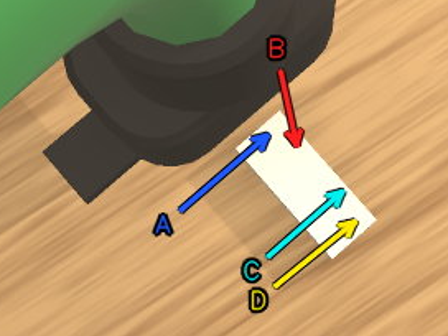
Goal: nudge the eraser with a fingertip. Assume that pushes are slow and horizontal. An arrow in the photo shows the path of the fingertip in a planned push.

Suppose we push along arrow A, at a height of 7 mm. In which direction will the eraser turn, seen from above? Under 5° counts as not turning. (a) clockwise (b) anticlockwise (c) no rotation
a
